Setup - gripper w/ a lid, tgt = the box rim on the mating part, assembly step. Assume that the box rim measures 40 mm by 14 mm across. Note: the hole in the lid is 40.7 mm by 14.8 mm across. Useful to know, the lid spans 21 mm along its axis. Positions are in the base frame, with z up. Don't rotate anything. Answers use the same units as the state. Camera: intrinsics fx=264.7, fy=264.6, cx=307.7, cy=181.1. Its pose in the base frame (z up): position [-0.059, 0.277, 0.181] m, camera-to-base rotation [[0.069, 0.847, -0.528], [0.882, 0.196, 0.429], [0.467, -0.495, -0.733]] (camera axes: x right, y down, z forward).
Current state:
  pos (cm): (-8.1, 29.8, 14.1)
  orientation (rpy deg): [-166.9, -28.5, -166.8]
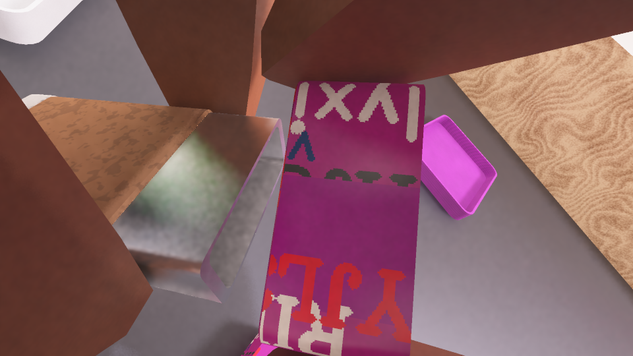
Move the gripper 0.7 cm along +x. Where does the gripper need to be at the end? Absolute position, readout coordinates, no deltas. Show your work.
Now at (-8.1, 29.8, 14.1)
Move by (0.7, 0.0, 0.0)
x: -8.1 + 0.7 = -7.4
y: 29.8 + 0.0 = 29.8
z: 14.1 + 0.0 = 14.1
=> (-7.4, 29.8, 14.1)
